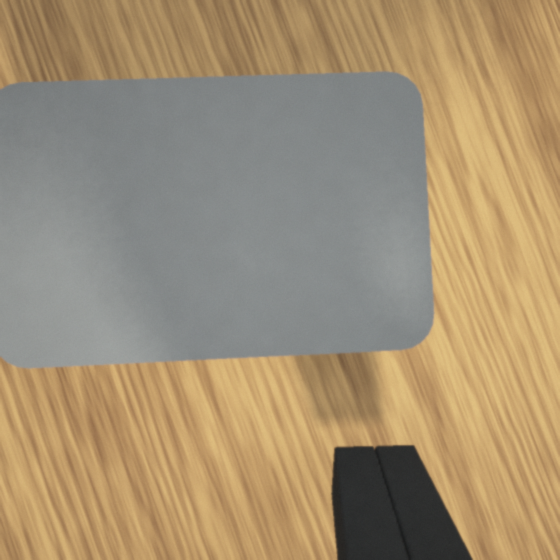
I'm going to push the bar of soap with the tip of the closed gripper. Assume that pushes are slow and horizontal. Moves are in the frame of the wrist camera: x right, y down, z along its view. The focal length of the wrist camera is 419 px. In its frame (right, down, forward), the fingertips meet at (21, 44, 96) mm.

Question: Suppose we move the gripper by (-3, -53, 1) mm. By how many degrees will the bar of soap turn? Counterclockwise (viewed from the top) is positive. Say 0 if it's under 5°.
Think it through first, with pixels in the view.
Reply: The push goes from (371, 471) to (359, 237).
In the view, it goes mostly up.
The center of mass is at (219, 226).
The push's line passes right of the center of mass.
Pushing up, right of the center of mass, turns it counterclockwise.
Answer: 26
